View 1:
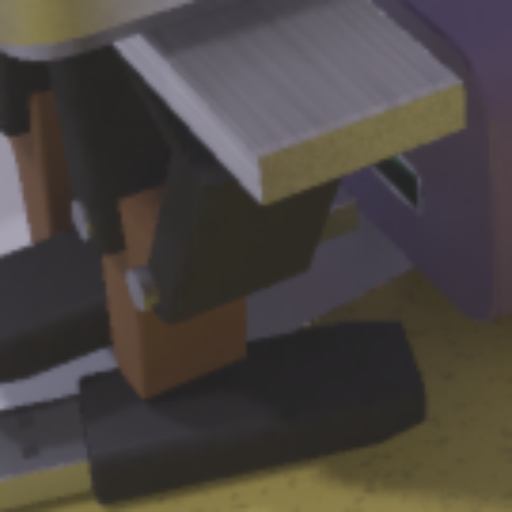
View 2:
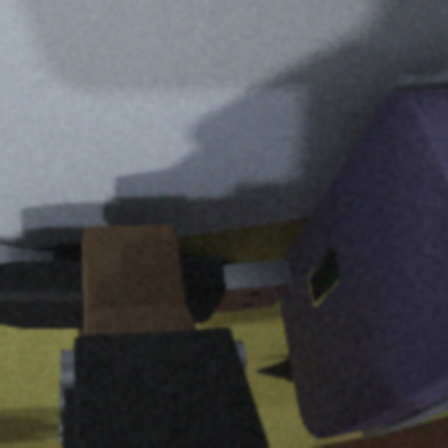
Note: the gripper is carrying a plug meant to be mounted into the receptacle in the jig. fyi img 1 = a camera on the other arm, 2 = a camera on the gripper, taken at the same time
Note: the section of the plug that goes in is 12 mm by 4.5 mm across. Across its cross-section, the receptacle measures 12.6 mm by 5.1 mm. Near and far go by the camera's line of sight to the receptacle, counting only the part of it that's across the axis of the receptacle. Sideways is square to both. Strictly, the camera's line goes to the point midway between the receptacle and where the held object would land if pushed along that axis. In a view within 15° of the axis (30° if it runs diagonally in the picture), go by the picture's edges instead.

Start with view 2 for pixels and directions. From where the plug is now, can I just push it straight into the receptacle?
Yes. It's lined up and straight, so push it straight in.
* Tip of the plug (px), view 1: (336, 191)
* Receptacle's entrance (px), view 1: (394, 170)
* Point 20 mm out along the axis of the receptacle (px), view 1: (252, 224)
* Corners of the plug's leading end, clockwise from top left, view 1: (313, 153), (358, 199), (360, 229), (315, 183)
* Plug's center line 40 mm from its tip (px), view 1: (33, 308)
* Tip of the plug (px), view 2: (280, 283)
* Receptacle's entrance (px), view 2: (324, 277)
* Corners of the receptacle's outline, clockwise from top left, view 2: (333, 249), (340, 276), (314, 303), (309, 278)
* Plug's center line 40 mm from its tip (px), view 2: (44, 296)
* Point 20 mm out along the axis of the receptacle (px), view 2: (215, 290)
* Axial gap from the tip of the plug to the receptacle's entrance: 8.2 mm
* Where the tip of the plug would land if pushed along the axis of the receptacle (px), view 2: (324, 277)
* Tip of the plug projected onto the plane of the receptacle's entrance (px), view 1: (393, 169)
